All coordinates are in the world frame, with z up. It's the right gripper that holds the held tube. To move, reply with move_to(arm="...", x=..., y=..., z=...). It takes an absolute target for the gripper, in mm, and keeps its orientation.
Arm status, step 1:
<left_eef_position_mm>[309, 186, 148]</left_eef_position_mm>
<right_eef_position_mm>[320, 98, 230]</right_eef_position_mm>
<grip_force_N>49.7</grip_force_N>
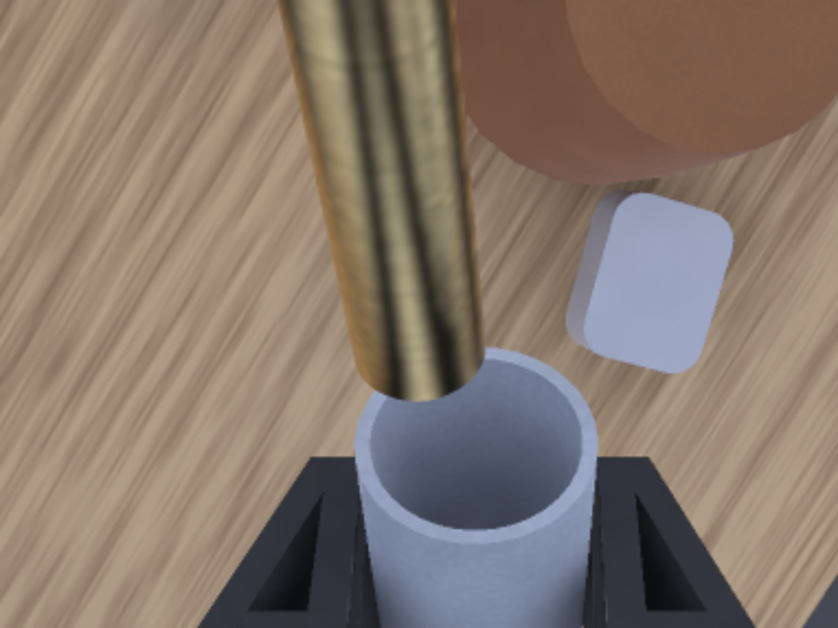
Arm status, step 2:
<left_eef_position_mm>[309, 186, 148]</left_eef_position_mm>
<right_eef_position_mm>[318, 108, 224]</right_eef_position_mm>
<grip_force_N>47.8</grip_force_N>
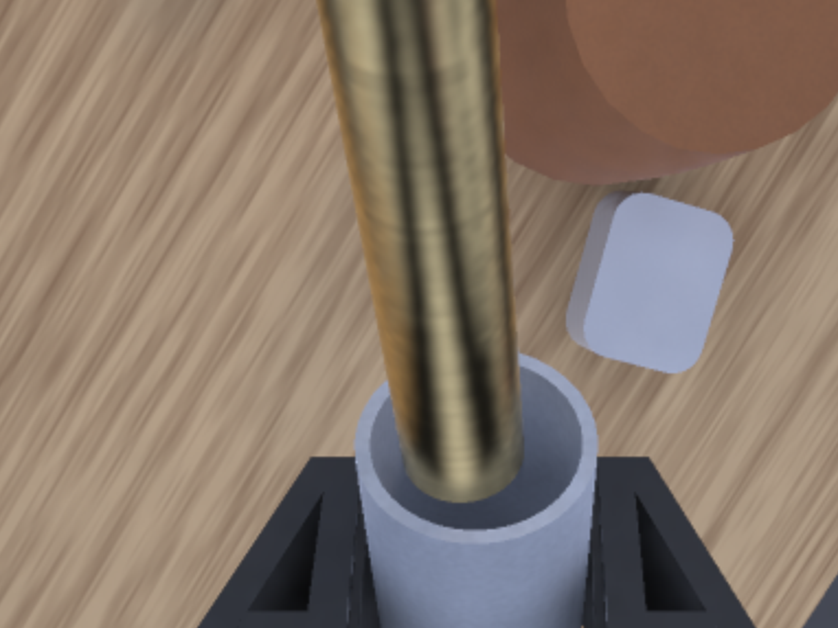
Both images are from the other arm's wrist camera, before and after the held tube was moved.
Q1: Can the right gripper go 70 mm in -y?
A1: move_to(arm="right", x=318, y=38, z=224)
